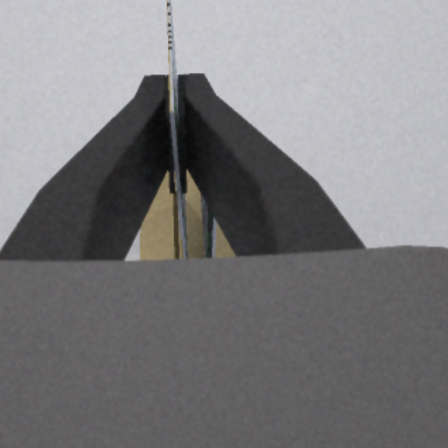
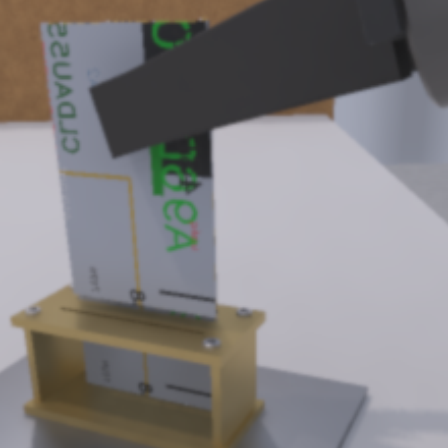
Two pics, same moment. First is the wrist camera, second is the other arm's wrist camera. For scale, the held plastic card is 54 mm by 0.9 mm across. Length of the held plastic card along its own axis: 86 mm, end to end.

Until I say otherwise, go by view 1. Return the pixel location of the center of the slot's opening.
(176, 249)
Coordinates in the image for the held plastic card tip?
(186, 249)
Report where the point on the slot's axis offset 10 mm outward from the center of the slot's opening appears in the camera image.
(176, 231)
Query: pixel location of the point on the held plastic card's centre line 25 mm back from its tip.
(182, 202)
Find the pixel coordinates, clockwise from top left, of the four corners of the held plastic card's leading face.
(182, 192), (185, 192), (190, 314), (187, 315)
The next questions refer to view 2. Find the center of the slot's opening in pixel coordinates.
(128, 320)
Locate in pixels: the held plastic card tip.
(142, 305)
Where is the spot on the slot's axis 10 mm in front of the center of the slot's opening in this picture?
(126, 292)
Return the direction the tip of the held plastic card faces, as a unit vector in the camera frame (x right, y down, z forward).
[0.04, 0.90, 0.43]
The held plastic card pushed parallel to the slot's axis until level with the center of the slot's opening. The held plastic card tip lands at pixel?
(143, 318)
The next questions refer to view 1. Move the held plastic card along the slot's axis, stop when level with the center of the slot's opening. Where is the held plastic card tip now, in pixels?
(186, 257)
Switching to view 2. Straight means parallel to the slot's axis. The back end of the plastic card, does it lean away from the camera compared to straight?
No
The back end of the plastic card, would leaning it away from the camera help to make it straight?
Yes
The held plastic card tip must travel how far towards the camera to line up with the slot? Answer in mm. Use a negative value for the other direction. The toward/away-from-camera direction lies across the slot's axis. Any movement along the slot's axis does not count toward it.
1
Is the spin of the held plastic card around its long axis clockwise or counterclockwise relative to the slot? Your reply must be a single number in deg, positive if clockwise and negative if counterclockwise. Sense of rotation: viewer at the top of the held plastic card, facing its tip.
0
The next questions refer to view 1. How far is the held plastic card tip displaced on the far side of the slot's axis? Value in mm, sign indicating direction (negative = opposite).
-4
